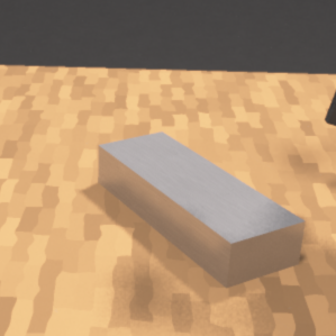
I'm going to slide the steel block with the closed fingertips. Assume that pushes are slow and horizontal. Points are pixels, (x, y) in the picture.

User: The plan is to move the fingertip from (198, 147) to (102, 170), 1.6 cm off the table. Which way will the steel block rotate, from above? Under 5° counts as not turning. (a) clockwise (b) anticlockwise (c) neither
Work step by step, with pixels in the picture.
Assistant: In the picture, it goes mostly left.
The center of mass is at (190, 199).
The push's line passes above the center of mass.
Pushing left, above the center of mass, turns it counterclockwise.
Answer: b
